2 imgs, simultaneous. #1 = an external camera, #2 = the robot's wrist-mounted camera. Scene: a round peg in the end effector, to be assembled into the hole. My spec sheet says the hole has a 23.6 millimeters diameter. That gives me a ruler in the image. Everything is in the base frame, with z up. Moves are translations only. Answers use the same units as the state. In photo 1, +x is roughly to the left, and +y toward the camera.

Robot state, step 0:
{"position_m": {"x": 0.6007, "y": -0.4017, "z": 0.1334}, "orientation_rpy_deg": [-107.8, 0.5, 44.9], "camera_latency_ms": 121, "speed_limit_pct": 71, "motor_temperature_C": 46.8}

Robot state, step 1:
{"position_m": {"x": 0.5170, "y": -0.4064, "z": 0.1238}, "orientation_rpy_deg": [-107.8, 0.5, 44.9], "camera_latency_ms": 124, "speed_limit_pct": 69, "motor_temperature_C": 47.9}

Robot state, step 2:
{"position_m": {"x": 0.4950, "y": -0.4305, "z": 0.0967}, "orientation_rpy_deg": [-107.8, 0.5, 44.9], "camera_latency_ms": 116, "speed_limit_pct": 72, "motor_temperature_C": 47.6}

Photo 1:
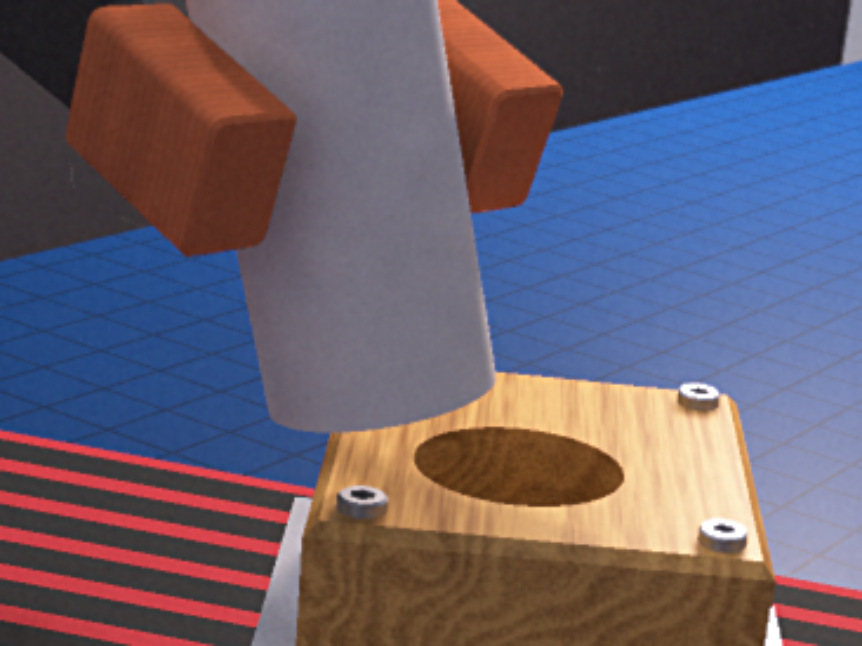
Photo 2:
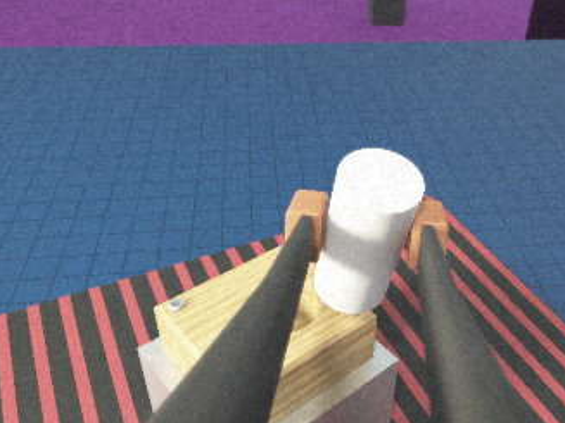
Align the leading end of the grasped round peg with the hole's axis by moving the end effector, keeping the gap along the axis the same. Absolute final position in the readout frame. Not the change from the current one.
{"x": 0.4802, "y": -0.4462, "z": 0.0967}

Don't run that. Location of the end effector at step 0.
{"x": 0.6007, "y": -0.4017, "z": 0.1334}

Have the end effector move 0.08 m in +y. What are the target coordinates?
{"x": 0.4950, "y": -0.3505, "z": 0.0967}
